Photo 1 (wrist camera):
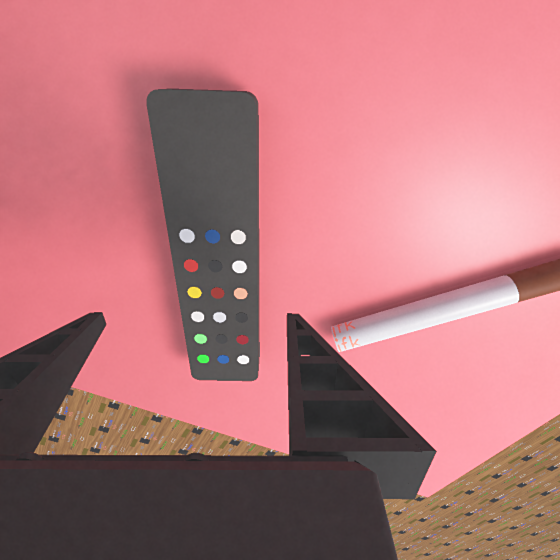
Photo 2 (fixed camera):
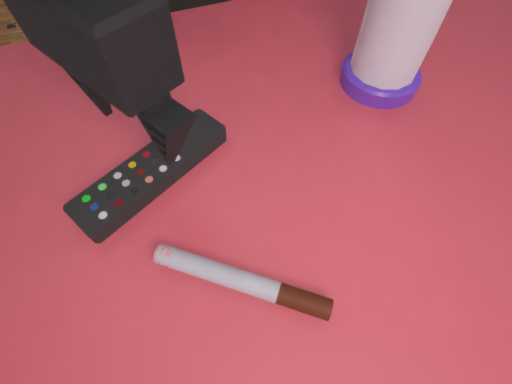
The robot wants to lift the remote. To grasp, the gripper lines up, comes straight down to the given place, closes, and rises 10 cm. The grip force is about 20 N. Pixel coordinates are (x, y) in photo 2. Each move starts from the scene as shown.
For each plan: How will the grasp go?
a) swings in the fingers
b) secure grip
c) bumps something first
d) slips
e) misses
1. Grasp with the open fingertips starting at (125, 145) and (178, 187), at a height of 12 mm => b
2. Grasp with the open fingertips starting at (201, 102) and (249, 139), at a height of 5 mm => e
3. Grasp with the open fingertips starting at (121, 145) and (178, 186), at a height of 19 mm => e
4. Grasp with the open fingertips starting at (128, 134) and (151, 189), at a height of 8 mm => c
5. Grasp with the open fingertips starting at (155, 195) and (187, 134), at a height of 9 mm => c
